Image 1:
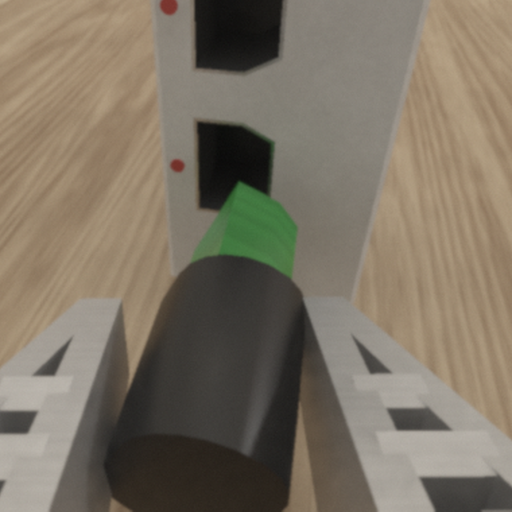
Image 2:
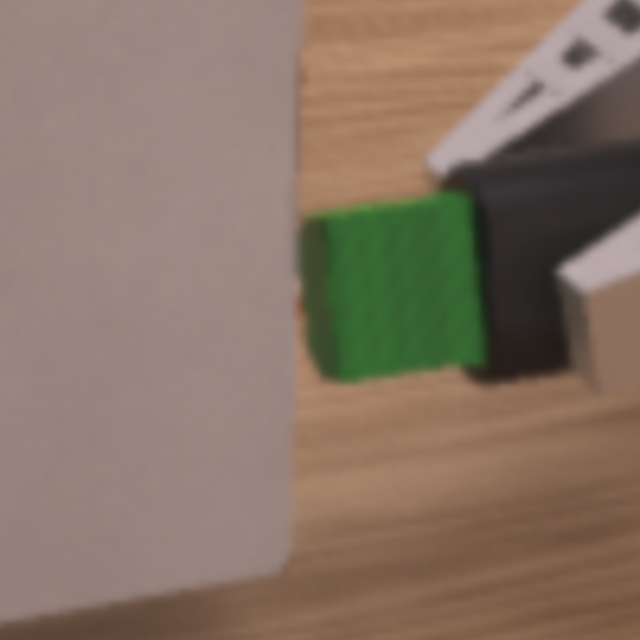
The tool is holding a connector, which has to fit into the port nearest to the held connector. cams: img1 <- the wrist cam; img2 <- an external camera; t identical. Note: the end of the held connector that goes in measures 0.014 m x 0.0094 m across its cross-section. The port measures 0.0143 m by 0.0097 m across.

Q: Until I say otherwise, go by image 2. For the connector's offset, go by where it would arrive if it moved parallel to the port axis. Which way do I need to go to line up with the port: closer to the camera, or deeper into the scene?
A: Closer to the camera.
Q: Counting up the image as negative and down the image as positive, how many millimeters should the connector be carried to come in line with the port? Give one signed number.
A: -3.3 mm
